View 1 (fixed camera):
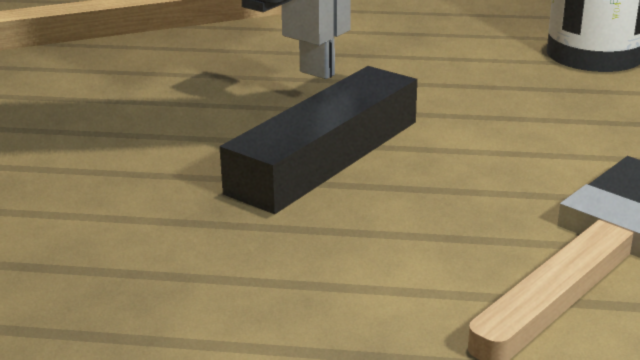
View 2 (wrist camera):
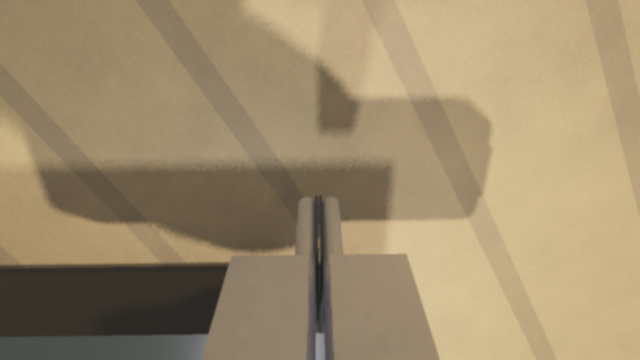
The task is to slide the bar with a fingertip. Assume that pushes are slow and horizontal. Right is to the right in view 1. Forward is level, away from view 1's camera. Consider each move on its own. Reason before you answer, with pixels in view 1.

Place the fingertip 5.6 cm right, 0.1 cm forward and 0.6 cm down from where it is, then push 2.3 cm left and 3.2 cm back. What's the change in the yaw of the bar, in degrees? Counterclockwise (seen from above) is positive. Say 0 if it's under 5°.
Center of mass: (325, 133)
Path: (405, 81) to (372, 102)
The line of the push goes through the center of mass.
That leaves almost no lever to turn it.
Answer: 0

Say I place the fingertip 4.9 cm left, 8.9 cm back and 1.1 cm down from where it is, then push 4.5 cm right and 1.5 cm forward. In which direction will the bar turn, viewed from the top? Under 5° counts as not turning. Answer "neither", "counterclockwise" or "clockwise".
Center of mass: (325, 133)
Path: (227, 154) to (310, 141)
The line of the push goes through the center of mass.
The fingertip meets that side 56° from head-on, so it slides along it, and the force ends up right of the center of mass.
That turns it counterclockwise.
Answer: counterclockwise

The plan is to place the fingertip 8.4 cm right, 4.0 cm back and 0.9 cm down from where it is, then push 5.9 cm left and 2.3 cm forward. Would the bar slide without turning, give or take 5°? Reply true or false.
Center of mass: (325, 133)
Path: (458, 112) to (357, 98)
Looking along the push, its line passes 5.7 cm right of the center of mass.
Pushing on the right turns it counterclockwise.
Answer: false

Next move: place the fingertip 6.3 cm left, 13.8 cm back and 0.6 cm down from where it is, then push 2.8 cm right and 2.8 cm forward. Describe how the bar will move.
Center of mass: (325, 133)
Path: (191, 191) to (250, 165)
The line of the push goes through the center of mass.
That leaves almost no lever to turn it.
Answer: It slides along with almost no turn.

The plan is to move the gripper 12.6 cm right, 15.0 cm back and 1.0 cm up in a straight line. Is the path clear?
Path of the gripper's tip: (317, 73) to (575, 170)
Height above the table: 2.2 cm to 3.2 cm
After 1.8 cm, a finger hits the bar at (349, 84).
Answer: No.
